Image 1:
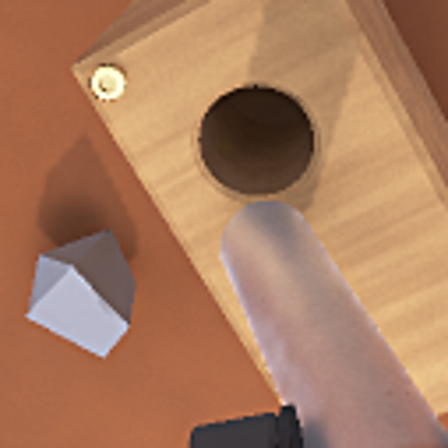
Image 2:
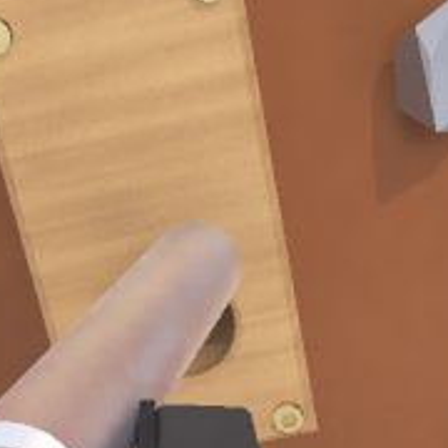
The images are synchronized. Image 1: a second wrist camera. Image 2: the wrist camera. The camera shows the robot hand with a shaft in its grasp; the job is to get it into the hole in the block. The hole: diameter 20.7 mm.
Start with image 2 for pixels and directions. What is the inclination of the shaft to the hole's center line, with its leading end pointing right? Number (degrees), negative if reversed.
14

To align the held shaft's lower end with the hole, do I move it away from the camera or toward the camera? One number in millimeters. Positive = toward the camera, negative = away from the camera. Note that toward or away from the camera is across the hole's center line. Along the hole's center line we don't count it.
-15.1

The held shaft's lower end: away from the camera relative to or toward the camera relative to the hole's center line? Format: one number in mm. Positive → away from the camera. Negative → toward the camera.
-15.1

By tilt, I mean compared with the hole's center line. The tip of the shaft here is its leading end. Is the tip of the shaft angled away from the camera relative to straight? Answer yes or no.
yes
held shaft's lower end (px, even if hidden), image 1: (264, 241)
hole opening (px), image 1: (255, 143)
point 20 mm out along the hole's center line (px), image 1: (245, 179)
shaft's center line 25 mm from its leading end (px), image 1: (291, 292)
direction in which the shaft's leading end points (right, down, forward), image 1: [-0.20, -0.45, 0.87]
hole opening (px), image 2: (182, 330)
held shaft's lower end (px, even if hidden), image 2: (199, 264)
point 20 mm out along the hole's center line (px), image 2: (186, 369)
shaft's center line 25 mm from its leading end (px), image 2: (167, 304)
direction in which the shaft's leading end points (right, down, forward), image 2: [0.27, -0.41, 0.87]
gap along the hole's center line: 7.9 mm
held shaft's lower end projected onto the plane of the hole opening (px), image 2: (197, 251)
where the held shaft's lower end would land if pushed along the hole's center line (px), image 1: (267, 226)

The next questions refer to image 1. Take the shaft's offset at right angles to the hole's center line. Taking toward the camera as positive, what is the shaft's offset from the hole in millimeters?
-14.8 mm

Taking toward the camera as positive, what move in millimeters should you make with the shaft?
14.8 mm
